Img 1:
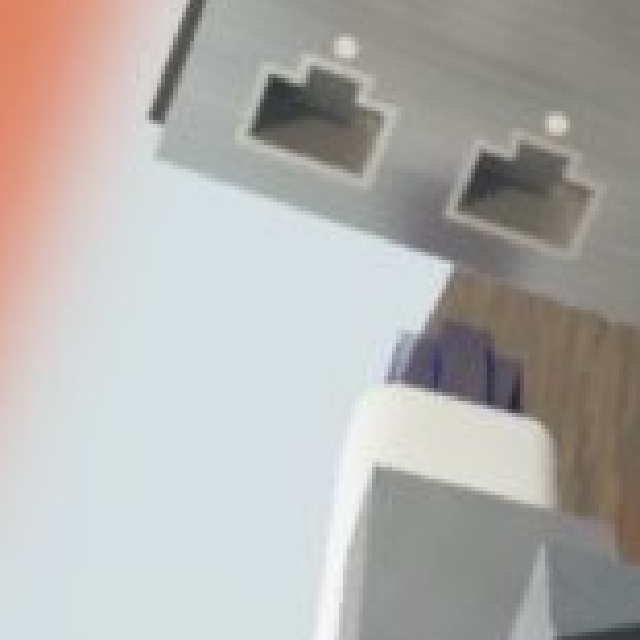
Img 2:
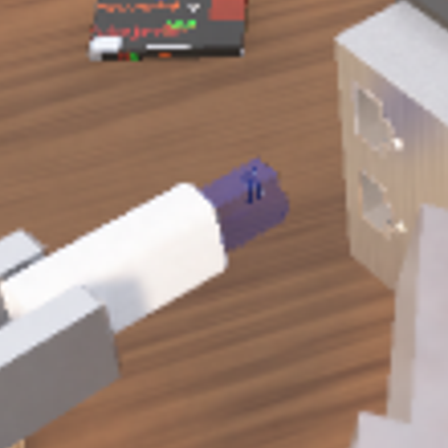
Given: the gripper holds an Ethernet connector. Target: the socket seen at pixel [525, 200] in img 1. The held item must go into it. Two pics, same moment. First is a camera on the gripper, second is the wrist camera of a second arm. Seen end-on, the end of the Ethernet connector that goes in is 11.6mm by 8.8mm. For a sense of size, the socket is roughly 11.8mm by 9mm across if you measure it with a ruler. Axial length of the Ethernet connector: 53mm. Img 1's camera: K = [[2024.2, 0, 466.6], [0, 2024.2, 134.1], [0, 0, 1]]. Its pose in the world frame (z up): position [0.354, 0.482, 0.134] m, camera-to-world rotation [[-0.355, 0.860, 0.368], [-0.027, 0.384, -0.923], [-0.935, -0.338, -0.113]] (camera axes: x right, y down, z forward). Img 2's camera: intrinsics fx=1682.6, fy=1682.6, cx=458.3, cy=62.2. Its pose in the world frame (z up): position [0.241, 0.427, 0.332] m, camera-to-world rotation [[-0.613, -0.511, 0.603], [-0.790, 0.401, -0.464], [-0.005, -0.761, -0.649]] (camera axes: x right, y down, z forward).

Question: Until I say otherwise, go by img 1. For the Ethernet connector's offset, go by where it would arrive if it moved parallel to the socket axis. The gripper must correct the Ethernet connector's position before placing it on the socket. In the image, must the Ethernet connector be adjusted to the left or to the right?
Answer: To the right
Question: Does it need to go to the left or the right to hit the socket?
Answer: right
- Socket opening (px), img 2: (373, 202)
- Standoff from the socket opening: 13 mm
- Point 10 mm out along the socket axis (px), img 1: (527, 238)
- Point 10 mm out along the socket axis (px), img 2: (332, 228)
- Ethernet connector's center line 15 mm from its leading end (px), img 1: (448, 455)
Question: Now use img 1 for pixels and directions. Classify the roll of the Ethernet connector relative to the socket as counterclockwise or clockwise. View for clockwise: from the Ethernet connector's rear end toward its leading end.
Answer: Counterclockwise
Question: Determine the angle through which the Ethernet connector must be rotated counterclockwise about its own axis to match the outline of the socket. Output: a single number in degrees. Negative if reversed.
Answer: -5
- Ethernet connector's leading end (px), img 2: (272, 188)
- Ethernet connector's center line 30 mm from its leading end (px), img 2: (137, 264)
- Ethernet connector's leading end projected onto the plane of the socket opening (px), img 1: (453, 317)
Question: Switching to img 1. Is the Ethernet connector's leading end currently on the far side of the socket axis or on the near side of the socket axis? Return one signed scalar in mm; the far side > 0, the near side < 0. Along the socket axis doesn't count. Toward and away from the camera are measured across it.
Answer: 12
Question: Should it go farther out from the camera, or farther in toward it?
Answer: Farther in toward the camera, 12 mm.
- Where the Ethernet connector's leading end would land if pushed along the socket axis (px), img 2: (326, 156)
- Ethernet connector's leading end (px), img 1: (451, 375)
